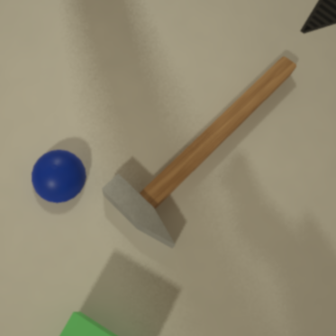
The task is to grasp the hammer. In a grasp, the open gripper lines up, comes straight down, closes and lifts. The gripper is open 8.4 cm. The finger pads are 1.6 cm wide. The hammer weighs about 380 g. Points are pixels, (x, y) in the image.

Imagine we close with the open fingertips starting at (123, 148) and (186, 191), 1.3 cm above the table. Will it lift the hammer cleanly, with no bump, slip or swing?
Yes
